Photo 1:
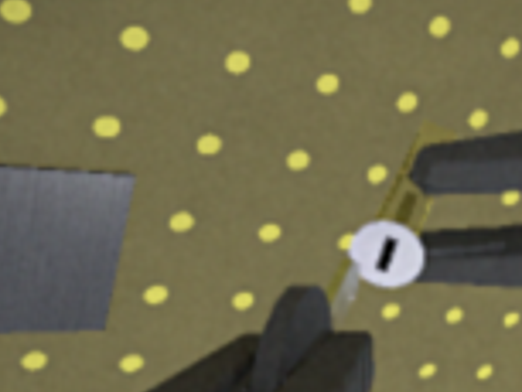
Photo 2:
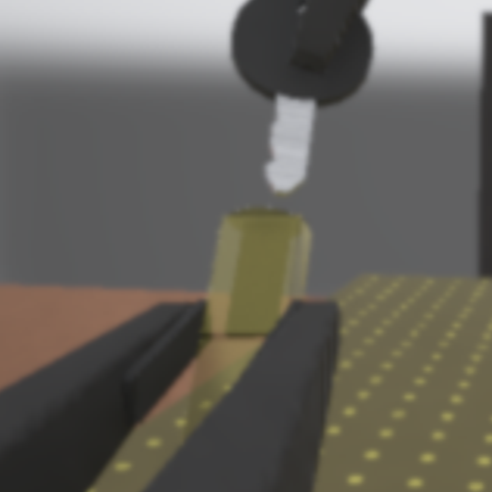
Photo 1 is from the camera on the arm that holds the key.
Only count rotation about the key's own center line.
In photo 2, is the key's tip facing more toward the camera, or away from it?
toward

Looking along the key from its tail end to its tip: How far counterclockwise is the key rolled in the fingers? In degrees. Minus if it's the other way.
-4

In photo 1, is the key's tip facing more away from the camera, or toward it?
away
